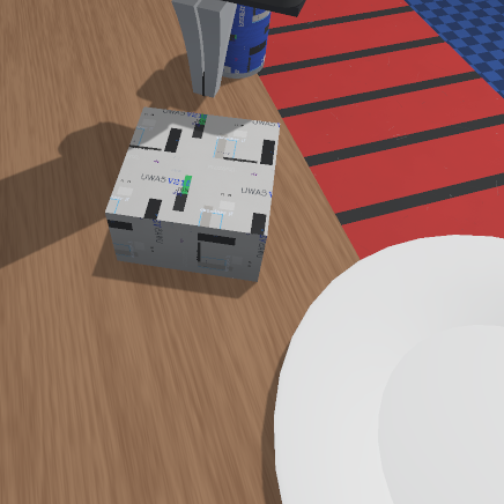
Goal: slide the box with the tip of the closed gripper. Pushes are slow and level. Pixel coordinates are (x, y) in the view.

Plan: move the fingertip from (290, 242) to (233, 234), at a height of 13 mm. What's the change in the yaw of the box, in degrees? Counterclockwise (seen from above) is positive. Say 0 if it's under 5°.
-16
